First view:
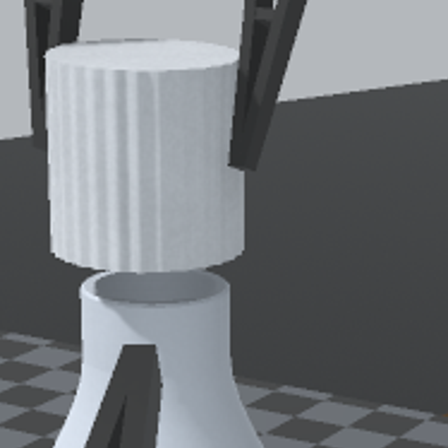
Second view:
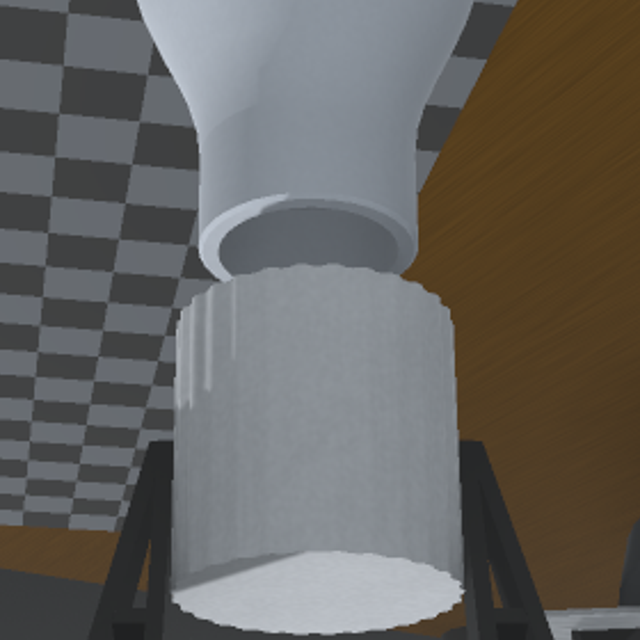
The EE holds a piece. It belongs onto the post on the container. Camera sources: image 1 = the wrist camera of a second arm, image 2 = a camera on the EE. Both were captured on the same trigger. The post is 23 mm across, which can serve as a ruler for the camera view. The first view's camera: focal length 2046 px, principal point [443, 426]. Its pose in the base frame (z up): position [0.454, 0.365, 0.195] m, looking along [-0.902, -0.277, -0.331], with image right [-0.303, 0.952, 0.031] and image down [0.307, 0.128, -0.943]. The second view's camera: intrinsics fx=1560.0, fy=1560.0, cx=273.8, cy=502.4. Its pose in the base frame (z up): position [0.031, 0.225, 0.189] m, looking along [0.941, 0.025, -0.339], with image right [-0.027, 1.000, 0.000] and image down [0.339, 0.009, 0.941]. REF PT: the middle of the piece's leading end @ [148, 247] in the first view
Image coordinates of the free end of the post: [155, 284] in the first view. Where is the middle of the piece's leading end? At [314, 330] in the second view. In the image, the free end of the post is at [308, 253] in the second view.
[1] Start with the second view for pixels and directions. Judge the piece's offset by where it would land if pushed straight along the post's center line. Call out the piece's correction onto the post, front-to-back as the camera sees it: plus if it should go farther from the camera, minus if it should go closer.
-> -4 mm
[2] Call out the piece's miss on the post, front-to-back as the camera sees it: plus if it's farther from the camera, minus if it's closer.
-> +4 mm
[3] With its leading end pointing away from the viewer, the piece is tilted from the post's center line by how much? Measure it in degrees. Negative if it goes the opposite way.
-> 0
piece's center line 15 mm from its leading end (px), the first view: [146, 149]
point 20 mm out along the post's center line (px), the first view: [153, 156]
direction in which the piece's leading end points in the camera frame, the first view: [-0.03, 0.94, 0.33]
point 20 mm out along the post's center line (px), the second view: [309, 431]
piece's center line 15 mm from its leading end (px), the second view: [315, 463]
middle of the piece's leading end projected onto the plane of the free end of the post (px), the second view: [314, 272]
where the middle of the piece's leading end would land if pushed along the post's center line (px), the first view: [149, 291]
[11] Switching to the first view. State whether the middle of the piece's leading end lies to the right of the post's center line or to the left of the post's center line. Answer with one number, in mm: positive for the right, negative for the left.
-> -1
